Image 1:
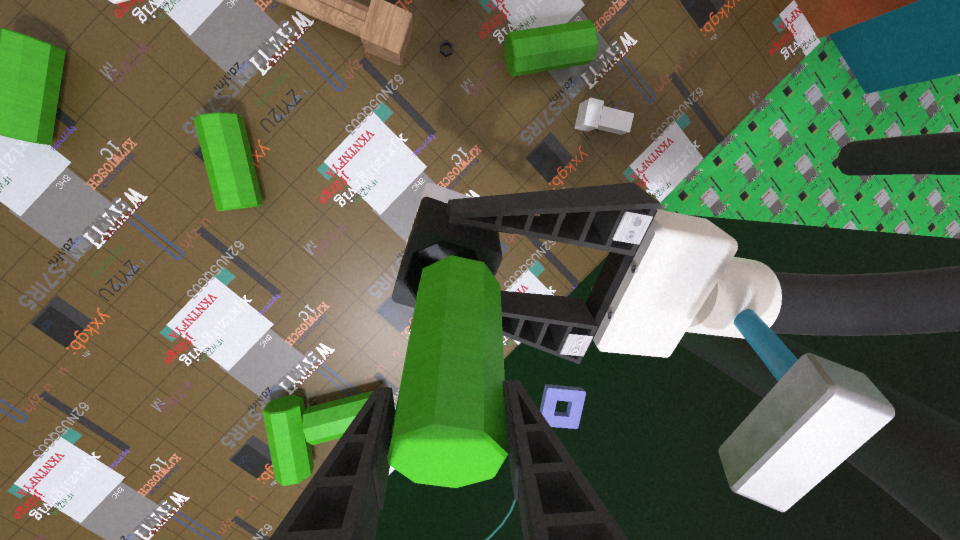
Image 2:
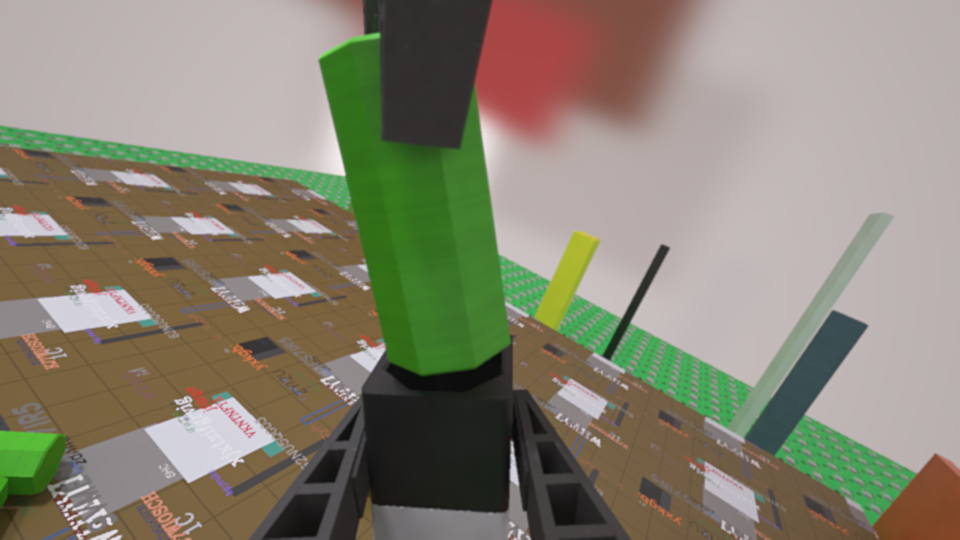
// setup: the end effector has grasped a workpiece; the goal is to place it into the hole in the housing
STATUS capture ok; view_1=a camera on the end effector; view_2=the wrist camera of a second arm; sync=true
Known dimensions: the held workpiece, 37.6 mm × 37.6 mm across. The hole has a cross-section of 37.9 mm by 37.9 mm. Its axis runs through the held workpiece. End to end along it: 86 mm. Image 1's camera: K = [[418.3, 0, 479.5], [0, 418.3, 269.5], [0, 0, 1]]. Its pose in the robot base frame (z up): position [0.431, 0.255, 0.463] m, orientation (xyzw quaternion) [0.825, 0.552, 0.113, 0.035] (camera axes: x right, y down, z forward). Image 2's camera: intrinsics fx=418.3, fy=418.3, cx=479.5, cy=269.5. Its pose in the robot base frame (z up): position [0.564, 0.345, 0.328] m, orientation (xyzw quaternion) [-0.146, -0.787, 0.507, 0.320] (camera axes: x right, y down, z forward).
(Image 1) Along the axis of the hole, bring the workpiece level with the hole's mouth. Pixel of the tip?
(458, 277)

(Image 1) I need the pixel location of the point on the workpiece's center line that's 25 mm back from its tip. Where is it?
(455, 324)

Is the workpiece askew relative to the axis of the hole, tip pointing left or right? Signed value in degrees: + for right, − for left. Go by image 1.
1

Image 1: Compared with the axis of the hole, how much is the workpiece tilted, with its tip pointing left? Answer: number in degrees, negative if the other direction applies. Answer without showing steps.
-1

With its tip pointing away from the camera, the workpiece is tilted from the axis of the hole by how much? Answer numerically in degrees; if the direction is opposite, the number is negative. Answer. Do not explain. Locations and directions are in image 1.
-9

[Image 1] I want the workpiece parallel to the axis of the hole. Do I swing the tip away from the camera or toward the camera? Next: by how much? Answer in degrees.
9° away

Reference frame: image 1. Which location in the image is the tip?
(458, 287)

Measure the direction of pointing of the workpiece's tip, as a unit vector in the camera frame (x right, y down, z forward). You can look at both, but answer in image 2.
[0.14, 0.95, 0.29]

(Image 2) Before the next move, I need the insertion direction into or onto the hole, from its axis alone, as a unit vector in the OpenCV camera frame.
[-0.01, 0.96, 0.28]

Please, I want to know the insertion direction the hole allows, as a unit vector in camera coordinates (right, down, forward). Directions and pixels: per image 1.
[-0.03, -0.50, 0.86]

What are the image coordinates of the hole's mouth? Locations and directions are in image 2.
(446, 358)

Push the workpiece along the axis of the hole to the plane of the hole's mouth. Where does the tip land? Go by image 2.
(451, 367)

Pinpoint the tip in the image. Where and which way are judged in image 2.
(451, 344)

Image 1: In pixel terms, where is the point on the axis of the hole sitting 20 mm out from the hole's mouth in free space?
(444, 301)

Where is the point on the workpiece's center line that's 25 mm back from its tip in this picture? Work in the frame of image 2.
(437, 270)

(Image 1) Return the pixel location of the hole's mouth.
(445, 278)

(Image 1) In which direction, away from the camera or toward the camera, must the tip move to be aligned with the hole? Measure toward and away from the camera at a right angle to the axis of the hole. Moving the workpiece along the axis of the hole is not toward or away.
away

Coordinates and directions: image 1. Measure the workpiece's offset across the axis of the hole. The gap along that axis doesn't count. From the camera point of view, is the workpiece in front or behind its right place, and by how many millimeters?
In front, 1 mm

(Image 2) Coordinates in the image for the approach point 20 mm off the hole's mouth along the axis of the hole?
(445, 304)
